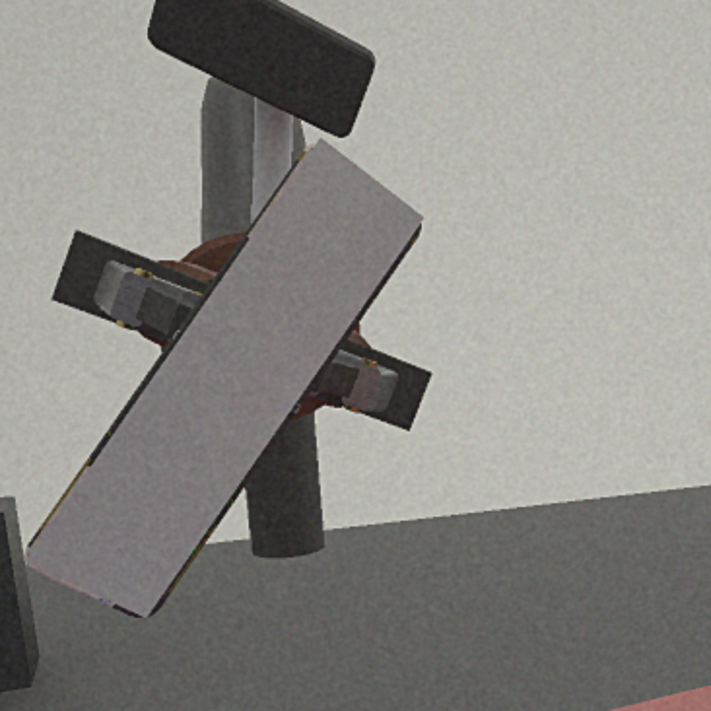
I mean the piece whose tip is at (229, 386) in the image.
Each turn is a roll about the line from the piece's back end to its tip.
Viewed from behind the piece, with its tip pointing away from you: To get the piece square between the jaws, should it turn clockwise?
yes
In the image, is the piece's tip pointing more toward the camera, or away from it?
toward
